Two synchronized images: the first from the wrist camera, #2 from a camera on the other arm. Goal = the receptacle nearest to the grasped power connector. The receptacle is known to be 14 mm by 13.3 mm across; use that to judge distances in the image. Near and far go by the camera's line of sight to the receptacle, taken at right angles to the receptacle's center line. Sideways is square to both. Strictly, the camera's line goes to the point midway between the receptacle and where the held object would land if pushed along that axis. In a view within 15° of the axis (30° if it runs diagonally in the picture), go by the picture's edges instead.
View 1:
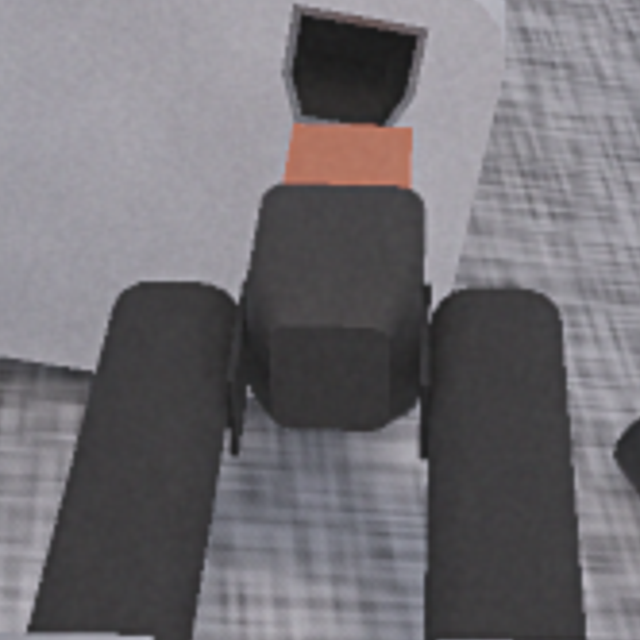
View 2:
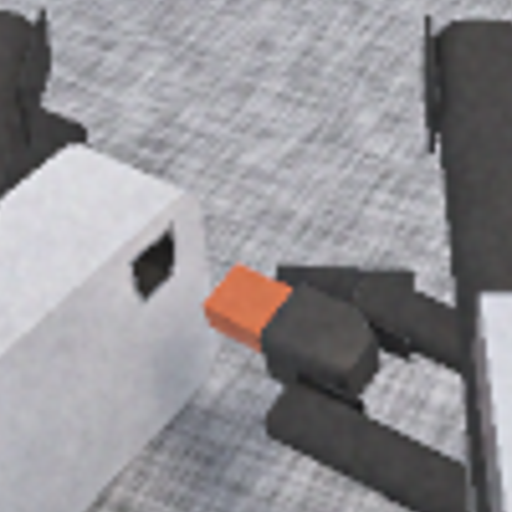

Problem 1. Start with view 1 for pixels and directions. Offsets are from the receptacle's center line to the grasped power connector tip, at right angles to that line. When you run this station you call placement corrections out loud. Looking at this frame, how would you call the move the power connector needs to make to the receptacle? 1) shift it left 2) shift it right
1
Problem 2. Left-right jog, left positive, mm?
1.5 mm
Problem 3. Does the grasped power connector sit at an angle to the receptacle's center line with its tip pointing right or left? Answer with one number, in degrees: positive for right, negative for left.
1
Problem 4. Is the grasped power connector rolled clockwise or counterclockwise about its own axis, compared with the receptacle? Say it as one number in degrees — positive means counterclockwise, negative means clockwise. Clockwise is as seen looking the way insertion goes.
10
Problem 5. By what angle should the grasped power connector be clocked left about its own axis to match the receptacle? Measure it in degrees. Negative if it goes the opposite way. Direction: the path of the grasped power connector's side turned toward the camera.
-10
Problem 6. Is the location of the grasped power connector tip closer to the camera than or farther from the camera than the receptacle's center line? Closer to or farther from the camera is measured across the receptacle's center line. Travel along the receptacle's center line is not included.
Farther
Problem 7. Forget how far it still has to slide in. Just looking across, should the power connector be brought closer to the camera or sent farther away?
closer
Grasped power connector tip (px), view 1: (353, 173)
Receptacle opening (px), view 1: (350, 74)
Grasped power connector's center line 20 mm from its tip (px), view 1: (342, 274)
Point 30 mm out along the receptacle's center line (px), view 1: (336, 206)
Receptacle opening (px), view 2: (154, 265)
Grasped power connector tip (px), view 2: (224, 299)
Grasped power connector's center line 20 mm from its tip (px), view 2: (296, 336)
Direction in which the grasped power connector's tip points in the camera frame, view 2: [-0.82, -0.31, 0.48]
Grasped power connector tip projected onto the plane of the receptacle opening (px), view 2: (160, 269)
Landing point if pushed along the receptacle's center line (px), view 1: (361, 95)
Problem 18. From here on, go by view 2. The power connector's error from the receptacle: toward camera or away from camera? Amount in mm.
Away from camera, 3.1 mm.
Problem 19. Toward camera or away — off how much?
3.1 mm away from the camera.
